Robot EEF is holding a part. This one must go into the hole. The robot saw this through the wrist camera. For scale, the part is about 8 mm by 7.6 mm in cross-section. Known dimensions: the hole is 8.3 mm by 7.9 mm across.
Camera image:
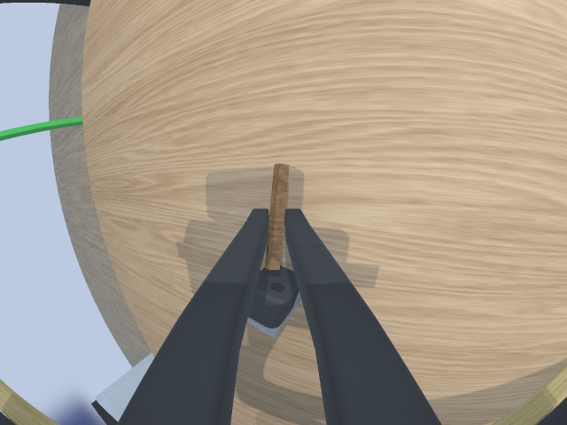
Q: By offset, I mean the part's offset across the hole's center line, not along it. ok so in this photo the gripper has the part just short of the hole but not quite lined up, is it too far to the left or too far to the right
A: too far to the left
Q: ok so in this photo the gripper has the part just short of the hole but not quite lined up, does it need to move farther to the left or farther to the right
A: farther to the right
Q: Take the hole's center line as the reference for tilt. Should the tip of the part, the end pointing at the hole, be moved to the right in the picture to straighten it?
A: No
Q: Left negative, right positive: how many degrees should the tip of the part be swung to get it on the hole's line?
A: -9°
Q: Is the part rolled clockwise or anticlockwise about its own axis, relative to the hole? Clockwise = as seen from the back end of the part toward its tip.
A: Anticlockwise
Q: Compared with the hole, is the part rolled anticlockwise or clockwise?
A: Anticlockwise
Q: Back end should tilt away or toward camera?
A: toward
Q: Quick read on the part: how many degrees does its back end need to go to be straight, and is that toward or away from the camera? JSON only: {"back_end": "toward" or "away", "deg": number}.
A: {"back_end": "toward", "deg": 23}
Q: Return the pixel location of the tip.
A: (272,268)
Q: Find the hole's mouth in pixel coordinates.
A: (277,286)
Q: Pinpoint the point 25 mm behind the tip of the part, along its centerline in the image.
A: (277,220)
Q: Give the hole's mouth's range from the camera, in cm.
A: 13.2 cm
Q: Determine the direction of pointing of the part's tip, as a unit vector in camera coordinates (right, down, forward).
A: [-0.09, 1.00, 0.02]
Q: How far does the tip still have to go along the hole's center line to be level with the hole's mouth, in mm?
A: 11.1 mm
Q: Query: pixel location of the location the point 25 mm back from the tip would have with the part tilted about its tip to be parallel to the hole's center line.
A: (283,226)
